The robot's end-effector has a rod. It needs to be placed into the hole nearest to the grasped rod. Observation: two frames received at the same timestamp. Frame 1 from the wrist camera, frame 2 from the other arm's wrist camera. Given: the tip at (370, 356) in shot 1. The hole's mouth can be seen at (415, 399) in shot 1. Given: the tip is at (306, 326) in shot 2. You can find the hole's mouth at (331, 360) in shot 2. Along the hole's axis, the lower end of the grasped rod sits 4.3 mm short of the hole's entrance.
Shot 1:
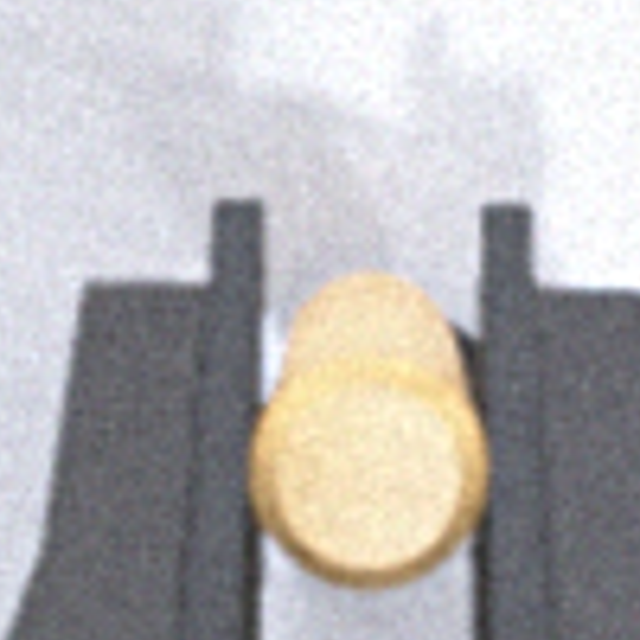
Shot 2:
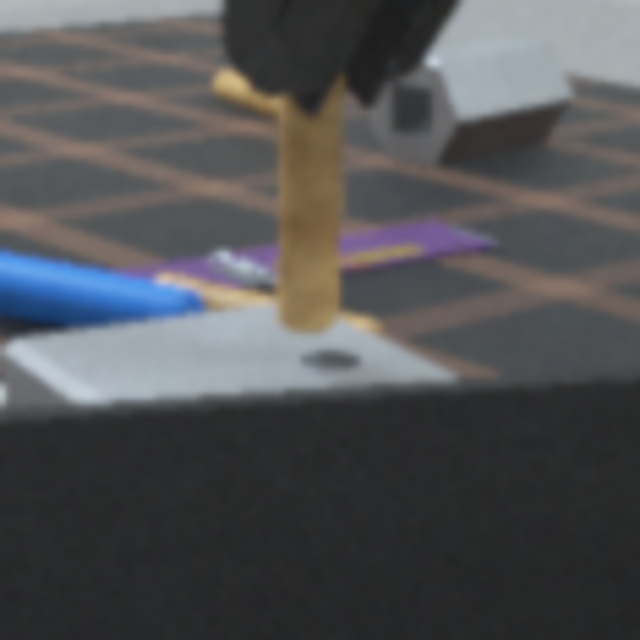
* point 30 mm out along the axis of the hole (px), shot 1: (424, 471)
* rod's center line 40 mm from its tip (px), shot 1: (369, 449)
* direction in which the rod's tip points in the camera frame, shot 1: [-0.03, 0.03, 1.00]
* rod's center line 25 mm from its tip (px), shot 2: (311, 132)
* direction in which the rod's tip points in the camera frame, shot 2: [-0.03, 0.96, 0.27]
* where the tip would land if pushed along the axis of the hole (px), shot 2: (306, 359)
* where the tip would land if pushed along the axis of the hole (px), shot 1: (370, 348)
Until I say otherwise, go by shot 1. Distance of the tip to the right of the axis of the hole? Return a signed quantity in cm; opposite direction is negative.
-0.21
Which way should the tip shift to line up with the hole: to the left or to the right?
right
